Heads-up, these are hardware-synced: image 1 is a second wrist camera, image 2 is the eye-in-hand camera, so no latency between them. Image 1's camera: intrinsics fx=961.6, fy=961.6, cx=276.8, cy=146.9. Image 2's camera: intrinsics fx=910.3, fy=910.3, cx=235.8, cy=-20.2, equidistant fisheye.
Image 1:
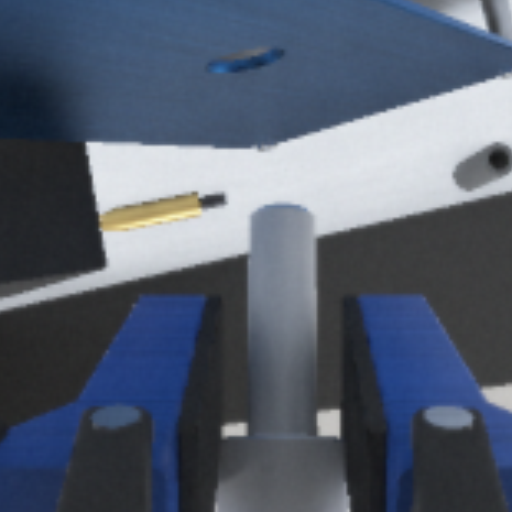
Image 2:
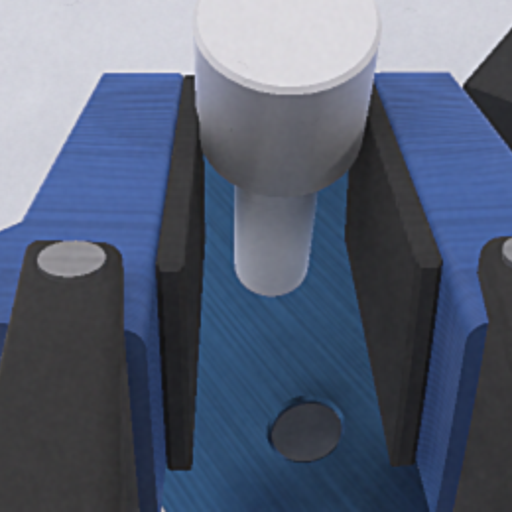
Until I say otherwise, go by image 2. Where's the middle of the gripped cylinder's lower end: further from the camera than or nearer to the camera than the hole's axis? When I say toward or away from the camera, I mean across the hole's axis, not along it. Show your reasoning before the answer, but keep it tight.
Image 2: tip at (271, 266), hole at (305, 428)
Image 1: tip at (282, 211), hole at (245, 61)
Let g be the gap along the axis, d the offset away from image 2's camera, and s the offset to the right in image 2
s ≈ 2.0 mm
In image 2 it looks 22.3 mm out along the axis: 0.48 g + 0.88 d - 0.01 s = 22.3
In image 1 it looks 22.5 mm out along the axis: 0.97 g + 0.24 d + 0.05 s = 22.5
Solving: g = 19.4 mm, d = 14.8 mm
Answer: further

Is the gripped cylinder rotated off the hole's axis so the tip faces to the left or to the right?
left

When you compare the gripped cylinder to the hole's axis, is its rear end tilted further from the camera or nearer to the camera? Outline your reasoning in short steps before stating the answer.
Tip at (271, 266)
30 mm back along its center line: (279, 140)
If it were straight, that would be at (223, 104)
The difference has a component of 42.2 px nearer to the camera
At about 6.06 px/mm, that's 42.2 / 6.06 = 7.0 mm
Its rear end leans asin(7.0 / 30) = 13° that way, so its tip points further from the camera
Answer: nearer

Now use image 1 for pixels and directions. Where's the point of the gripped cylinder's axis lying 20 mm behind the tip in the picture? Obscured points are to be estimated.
(282, 349)

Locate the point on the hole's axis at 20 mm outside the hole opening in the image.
(274, 206)

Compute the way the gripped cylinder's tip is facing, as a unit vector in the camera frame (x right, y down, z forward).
[0.00, -0.94, 0.34]

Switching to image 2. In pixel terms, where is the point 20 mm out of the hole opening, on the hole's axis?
(282, 356)

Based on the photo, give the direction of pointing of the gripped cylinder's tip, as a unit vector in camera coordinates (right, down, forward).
[0.00, 0.71, 0.71]

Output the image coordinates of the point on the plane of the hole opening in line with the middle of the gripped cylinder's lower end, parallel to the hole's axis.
(293, 343)

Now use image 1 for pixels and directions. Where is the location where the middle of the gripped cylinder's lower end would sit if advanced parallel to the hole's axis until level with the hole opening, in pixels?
(255, 83)

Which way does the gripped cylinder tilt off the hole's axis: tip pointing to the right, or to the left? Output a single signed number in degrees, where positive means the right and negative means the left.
11

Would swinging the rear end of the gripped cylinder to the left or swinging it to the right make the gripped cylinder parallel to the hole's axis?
right
